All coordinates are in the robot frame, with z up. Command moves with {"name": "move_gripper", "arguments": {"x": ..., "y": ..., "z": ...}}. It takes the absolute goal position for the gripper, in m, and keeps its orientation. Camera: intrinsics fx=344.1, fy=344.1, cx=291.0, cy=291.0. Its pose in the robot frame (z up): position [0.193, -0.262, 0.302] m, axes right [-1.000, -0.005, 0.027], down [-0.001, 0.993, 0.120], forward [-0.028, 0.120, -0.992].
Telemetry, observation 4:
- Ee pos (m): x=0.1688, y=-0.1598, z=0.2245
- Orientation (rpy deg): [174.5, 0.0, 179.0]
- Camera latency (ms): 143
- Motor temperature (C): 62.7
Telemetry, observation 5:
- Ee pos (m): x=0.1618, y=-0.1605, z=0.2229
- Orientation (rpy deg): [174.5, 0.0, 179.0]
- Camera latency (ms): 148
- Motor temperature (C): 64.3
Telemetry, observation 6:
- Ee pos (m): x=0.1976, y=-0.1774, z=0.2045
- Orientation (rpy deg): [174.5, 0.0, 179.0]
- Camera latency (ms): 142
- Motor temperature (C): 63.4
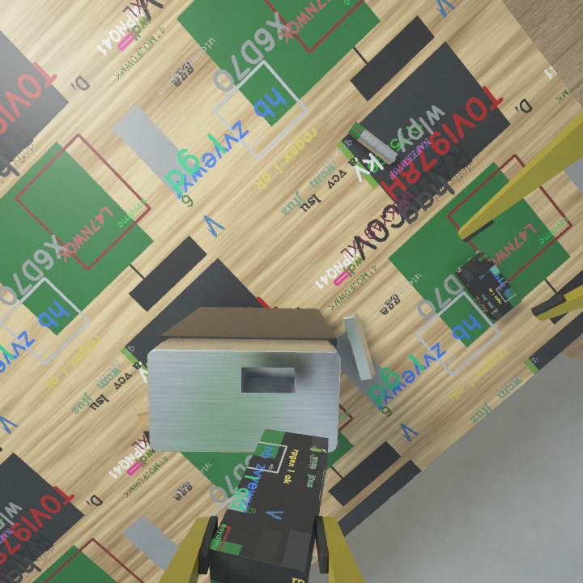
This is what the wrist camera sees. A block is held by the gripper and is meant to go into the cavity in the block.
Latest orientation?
[174.5, 0.0, 179.0]

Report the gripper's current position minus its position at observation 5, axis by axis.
x=0.0358, y=-0.0169, z=-0.0184

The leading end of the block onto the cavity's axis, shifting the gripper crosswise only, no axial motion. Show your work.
Now at x=0.1976, y=-0.1774, z=0.2045
Move by x=0.0130, y=-0.0130, z=0.0000
x: 0.1976 + 0.0130 = 0.2106
y: -0.1774 - 0.0130 = -0.1904
z: 0.2045 + 0.0000 = 0.2045
Final answer: {"name": "move_gripper", "arguments": {"x": 0.2106, "y": -0.1904, "z": 0.2045}}
